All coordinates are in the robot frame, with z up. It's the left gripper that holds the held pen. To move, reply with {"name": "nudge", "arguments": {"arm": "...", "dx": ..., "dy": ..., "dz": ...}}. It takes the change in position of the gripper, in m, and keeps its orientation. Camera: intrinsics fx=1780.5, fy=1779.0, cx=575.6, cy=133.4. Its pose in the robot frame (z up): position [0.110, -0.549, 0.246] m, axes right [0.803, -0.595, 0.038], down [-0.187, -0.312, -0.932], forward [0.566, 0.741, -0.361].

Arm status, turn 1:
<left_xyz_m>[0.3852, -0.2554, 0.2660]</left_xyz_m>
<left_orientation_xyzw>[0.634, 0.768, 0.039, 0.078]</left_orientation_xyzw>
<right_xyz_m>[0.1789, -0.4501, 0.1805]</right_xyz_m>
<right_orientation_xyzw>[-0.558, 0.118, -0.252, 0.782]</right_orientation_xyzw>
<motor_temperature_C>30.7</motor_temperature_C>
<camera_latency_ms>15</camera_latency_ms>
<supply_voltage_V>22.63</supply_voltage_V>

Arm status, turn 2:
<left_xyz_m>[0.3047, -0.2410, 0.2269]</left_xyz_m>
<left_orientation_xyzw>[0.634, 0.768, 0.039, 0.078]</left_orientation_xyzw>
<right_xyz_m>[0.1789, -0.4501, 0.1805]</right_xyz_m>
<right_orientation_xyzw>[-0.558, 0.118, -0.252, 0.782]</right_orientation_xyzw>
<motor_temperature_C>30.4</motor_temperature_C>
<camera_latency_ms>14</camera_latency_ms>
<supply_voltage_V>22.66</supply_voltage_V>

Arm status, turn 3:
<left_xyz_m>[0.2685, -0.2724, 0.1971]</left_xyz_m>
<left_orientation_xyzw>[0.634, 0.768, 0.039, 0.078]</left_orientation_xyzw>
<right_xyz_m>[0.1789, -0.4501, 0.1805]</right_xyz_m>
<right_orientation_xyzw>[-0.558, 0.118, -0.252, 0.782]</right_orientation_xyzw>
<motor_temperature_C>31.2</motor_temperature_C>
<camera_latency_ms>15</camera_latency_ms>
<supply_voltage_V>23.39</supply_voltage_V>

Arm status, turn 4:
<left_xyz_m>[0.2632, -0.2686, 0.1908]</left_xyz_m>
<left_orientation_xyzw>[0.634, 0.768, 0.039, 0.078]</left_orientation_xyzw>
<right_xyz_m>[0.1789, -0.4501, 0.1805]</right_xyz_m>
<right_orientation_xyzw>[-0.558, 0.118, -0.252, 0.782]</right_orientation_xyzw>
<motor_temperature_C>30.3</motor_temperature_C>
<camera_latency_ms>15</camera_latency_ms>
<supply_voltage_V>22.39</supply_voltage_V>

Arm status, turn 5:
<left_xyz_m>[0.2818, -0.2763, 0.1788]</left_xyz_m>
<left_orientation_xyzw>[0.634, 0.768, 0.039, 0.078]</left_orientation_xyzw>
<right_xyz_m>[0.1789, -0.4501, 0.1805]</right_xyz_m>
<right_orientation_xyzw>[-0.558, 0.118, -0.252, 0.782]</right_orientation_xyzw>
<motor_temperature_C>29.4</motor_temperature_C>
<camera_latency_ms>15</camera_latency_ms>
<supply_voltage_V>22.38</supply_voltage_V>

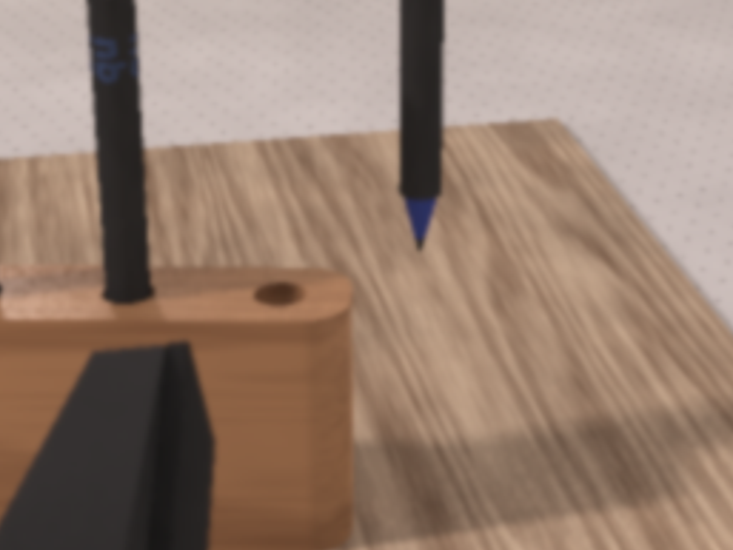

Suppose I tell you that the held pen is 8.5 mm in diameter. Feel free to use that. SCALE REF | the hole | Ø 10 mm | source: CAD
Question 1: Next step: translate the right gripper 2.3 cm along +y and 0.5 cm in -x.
{"name": "nudge", "arguments": {"arm": "right", "dx": -0.0050, "dy": 0.0230, "dz": 0.0000}}
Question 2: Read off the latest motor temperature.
29.4 C
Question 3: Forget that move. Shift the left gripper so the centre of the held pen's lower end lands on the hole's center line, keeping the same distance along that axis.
{"name": "nudge", "arguments": {"arm": "left", "dx": -0.0306, "dy": 0.0004, "dz": 0.0000}}
